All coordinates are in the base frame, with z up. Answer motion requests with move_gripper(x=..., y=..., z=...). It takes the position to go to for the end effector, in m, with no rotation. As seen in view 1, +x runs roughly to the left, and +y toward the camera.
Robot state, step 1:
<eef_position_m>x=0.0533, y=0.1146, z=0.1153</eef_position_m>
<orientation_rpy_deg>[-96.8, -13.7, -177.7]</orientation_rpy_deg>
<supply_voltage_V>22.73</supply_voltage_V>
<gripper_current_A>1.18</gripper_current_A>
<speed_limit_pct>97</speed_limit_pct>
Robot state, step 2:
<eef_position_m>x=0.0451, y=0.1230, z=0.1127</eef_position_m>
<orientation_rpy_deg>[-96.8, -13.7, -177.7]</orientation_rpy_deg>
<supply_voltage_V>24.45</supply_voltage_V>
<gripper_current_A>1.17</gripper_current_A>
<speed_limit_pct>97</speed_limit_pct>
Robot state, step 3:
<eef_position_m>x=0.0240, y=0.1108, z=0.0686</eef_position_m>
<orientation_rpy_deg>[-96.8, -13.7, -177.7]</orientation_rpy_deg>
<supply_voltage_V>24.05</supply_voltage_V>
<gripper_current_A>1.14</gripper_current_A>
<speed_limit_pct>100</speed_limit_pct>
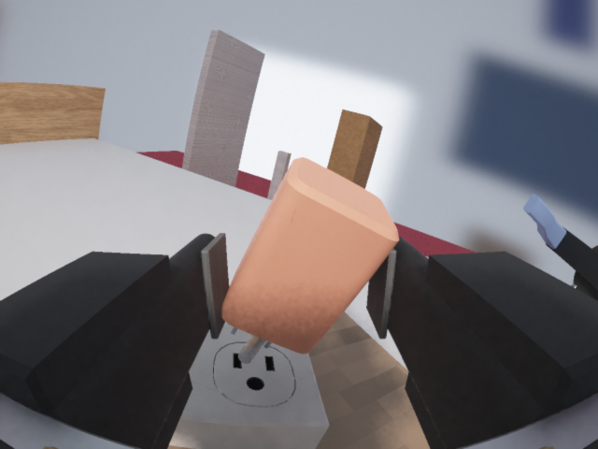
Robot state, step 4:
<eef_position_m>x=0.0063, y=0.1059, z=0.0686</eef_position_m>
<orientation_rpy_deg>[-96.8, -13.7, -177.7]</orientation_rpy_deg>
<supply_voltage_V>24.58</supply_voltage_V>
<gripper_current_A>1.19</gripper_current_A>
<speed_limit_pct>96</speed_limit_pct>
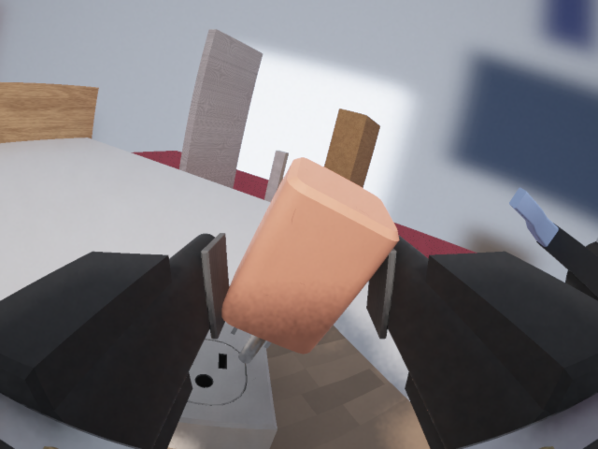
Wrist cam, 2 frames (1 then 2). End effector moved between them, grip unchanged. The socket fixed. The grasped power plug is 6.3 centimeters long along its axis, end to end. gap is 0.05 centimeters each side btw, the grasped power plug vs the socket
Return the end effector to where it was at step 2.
move_gripper(x=0.0451, y=0.1230, z=0.1127)
